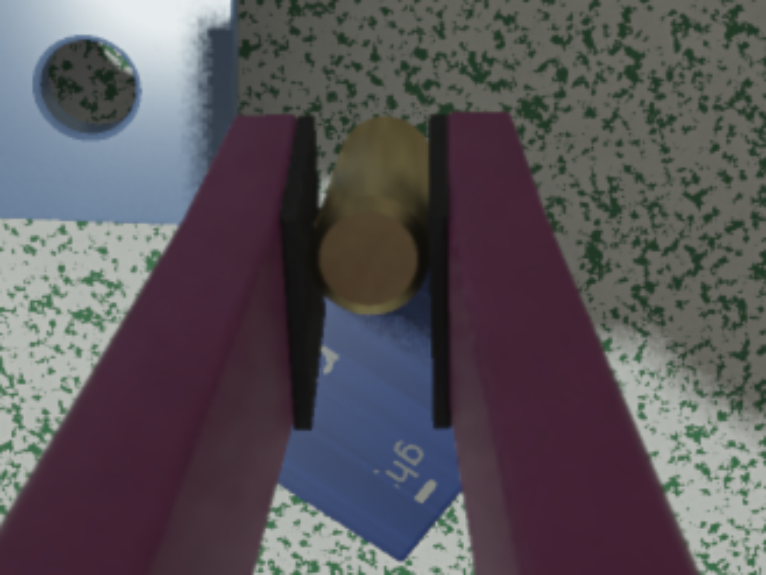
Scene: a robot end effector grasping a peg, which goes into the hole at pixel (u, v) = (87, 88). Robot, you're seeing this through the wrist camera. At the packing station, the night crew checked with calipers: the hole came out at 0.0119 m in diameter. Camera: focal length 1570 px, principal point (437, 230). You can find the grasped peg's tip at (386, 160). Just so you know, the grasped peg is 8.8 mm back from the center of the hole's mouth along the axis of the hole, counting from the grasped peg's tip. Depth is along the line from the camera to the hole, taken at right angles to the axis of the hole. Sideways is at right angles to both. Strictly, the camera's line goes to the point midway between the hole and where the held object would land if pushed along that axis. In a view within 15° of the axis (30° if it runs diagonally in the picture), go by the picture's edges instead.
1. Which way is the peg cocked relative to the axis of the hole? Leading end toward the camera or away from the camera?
Away
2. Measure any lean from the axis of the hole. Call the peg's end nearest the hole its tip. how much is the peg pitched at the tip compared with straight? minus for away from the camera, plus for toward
-5°
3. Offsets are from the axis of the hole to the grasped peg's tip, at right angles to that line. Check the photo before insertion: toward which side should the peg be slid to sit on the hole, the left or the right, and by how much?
The left, 36.0 mm
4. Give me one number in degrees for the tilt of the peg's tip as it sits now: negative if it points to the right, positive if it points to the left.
-3°
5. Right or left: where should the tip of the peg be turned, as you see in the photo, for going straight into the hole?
left
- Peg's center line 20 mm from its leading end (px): (380, 193)
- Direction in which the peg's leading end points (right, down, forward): [0.00, -0.22, 0.98]
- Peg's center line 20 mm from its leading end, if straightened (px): (380, 211)
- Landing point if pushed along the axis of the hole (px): (388, 140)
